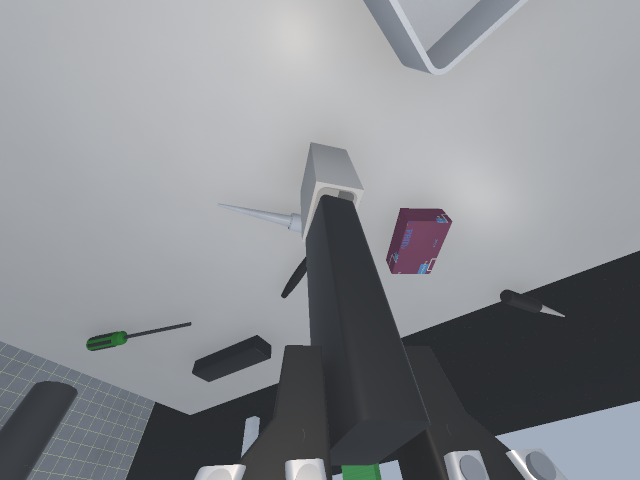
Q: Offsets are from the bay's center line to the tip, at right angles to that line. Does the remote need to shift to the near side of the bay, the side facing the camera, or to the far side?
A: far
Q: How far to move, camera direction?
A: 4 mm away from the camera.
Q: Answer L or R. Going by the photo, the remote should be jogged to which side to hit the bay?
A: R
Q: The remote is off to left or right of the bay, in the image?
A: Left
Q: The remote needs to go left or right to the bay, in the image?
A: Right
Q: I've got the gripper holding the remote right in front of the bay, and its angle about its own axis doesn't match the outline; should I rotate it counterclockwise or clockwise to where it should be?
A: Rotate it 5° counterclockwise.
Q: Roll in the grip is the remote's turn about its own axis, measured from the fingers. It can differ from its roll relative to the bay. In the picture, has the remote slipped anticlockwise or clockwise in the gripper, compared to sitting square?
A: clockwise
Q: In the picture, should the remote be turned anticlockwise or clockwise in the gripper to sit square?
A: anticlockwise
